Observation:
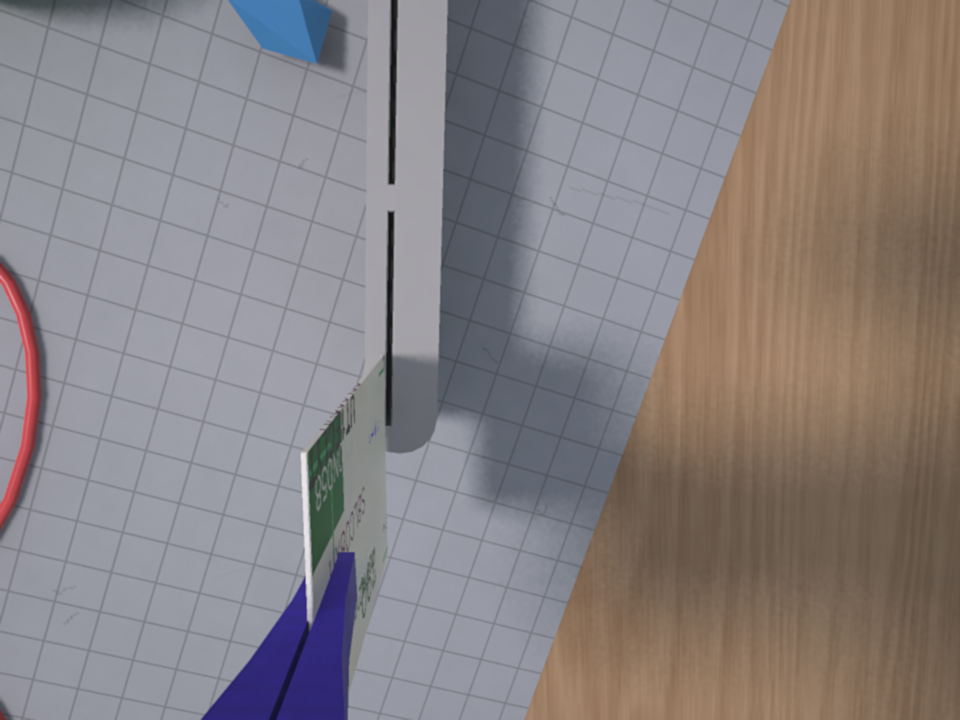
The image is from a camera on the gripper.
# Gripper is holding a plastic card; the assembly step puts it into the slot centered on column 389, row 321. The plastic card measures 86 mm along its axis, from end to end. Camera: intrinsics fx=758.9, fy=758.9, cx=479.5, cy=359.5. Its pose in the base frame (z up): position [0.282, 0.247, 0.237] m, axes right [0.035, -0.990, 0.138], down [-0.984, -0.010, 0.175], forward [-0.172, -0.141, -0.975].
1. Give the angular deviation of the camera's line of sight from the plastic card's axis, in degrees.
18°
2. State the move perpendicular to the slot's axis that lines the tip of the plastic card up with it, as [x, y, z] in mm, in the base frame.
[35.5, -1.1, 0.0]
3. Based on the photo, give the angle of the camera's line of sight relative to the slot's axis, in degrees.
7°
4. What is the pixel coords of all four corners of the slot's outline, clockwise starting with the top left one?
x=388, y=214, x=394, y=214, x=391, y=423, x=385, y=423
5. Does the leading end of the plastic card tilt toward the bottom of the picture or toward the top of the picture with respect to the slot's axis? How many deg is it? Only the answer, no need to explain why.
Down, 1°
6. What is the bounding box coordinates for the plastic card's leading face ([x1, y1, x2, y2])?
[379, 360, 387, 551]
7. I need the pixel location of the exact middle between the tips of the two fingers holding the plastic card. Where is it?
x=339, y=569
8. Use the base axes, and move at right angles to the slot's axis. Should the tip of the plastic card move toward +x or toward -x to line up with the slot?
+x
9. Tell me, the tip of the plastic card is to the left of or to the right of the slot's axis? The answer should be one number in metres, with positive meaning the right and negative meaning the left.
-0.0023
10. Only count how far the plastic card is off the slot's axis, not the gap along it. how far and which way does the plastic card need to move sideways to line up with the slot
2.3 mm right
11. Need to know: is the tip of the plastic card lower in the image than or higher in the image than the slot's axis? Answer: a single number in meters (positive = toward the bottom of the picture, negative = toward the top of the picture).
0.0355
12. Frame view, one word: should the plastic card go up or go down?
up
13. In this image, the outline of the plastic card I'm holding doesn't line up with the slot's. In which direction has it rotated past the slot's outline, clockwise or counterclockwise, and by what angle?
Counterclockwise, 2°.
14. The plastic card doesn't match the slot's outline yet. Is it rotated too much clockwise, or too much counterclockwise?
It's rotated too much counterclockwise.
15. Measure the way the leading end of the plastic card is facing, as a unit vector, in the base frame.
[-0.01, -0.14, -0.99]
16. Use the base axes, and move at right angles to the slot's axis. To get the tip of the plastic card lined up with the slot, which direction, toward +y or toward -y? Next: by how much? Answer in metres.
-y, 0.0011 m
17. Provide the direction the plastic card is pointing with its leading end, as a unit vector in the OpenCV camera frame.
[0.00, -0.17, 0.99]
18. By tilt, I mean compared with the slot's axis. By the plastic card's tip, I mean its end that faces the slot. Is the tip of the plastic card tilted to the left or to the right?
The tip is tilted to the right.
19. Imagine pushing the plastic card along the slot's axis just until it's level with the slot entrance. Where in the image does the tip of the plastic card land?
x=383, y=456
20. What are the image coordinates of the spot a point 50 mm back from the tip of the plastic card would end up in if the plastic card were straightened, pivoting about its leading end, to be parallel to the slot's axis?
x=387, y=535
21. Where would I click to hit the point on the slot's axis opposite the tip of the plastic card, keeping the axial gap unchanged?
x=390, y=322
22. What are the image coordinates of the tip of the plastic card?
x=383, y=458
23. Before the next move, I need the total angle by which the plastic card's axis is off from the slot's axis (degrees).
8°
